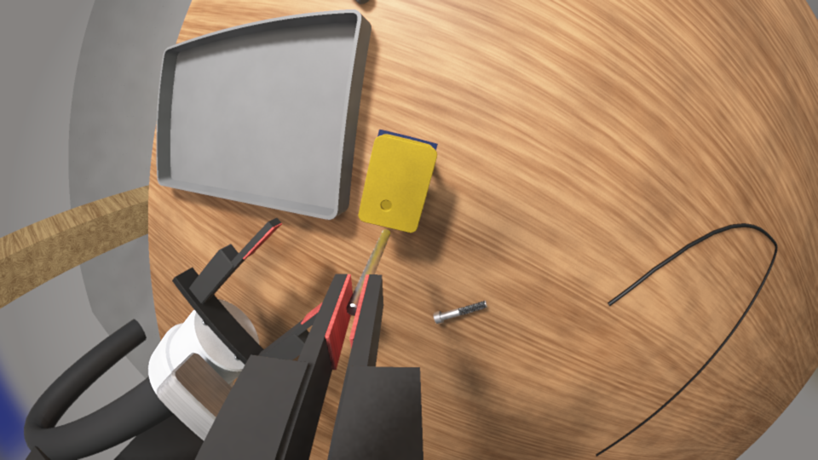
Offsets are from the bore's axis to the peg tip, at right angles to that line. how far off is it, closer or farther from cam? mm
farther, 9 mm

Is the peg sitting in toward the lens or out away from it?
out

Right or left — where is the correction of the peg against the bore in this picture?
Left

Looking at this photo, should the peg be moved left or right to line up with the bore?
It should be moved left.

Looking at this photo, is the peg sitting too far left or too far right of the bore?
It's sitting too far right.

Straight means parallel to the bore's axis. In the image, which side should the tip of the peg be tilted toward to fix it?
Left

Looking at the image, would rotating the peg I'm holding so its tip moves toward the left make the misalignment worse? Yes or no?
No
